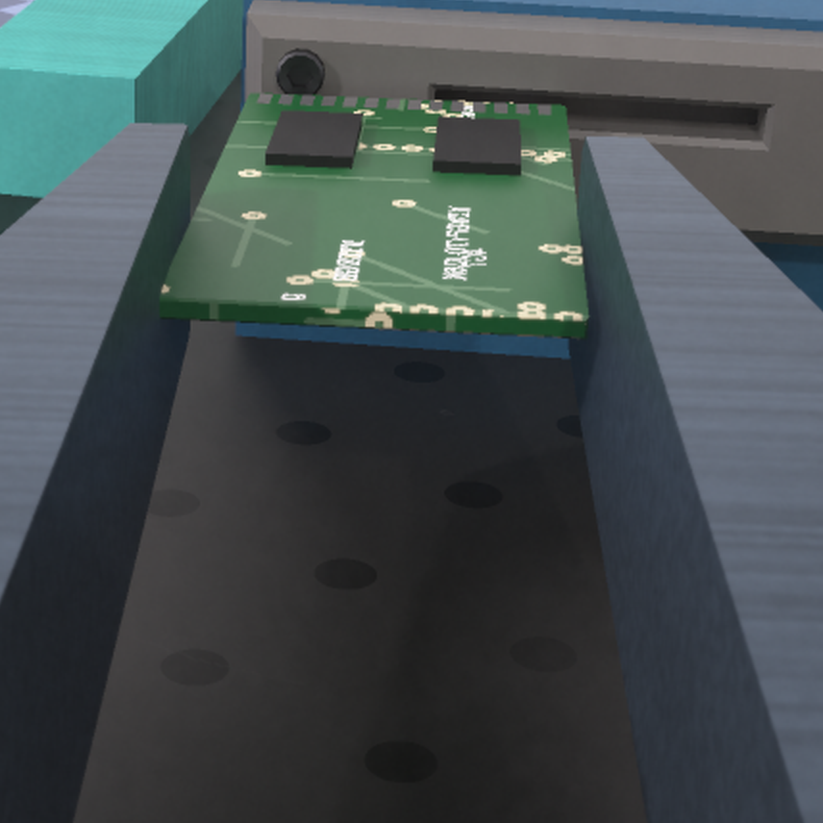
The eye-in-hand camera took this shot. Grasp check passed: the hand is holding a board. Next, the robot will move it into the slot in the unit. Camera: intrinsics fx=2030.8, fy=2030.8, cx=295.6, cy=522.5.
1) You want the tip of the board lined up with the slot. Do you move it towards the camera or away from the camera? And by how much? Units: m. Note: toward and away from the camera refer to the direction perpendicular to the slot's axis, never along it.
away, 0.001 m
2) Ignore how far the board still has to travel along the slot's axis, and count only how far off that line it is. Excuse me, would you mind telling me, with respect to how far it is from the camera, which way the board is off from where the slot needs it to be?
Too near the camera
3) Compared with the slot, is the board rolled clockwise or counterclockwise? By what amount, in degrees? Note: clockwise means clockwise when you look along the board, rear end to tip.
counterclockwise, 1 degree
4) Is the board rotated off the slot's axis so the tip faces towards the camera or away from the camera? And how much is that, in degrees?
away, 2 degrees
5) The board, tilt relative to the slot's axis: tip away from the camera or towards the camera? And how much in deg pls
away, 2 degrees
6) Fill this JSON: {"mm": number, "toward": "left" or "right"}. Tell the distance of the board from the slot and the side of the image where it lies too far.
{"mm": 18, "toward": "left"}
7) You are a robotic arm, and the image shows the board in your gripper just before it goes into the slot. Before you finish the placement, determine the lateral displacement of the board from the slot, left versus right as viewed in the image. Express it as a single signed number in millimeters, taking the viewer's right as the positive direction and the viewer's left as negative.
-18 mm
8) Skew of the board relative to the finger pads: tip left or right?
right
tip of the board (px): (406, 106)
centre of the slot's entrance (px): (598, 117)
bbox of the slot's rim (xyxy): [432, 90, 768, 143]
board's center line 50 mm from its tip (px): (376, 280)
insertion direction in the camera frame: [0.10, -0.46, 0.88]
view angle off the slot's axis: 17 degrees
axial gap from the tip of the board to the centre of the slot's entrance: 0.002 m
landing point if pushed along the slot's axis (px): (407, 101)
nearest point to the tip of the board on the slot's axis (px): (599, 122)
